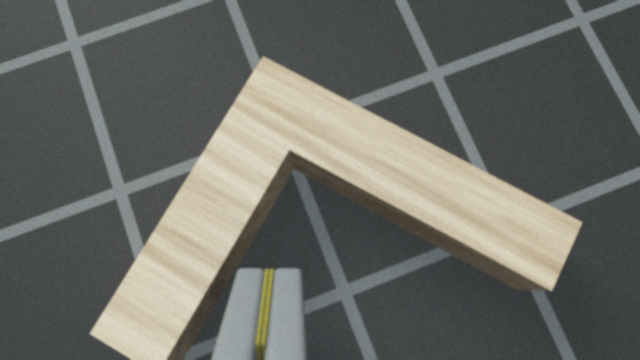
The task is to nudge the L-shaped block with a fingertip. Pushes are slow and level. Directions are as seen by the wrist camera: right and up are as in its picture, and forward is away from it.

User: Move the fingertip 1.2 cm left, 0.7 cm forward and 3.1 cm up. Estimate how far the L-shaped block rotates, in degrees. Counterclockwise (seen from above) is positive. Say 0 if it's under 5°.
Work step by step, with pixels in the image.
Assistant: The push goes from [271, 299] to [219, 150].
In the image, it goes mostly up.
The center of mass is at [318, 202].
The push's line passes left of the center of mass.
Pushing up, left of the center of mass, turns it clockwise.
Answer: -33
